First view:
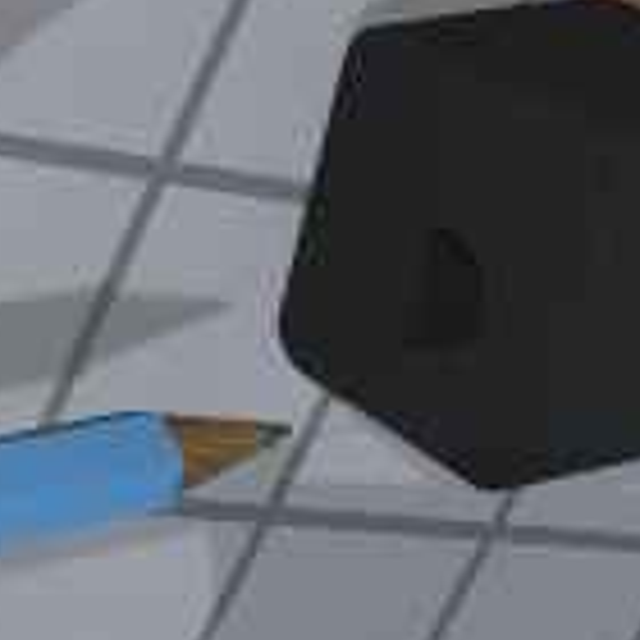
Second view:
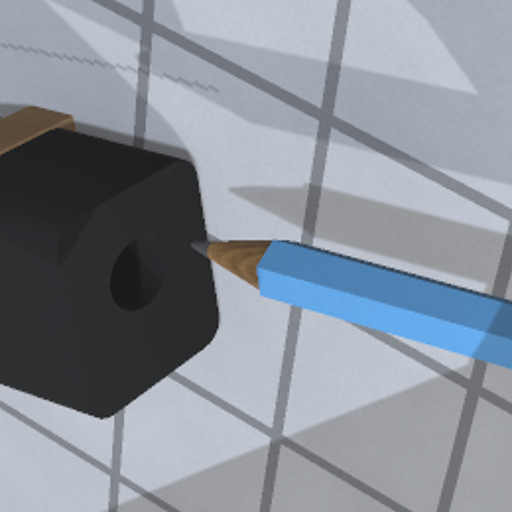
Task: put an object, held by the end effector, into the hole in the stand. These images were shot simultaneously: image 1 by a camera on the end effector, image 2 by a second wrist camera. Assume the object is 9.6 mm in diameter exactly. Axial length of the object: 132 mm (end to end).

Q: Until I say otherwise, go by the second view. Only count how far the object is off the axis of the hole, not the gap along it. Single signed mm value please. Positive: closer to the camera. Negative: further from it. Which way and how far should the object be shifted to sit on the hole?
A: -8

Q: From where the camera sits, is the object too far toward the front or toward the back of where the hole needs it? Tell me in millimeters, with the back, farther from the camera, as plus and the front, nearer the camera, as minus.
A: -8 mm

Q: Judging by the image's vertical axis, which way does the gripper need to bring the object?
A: Down

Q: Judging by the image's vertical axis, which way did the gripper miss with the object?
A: Up
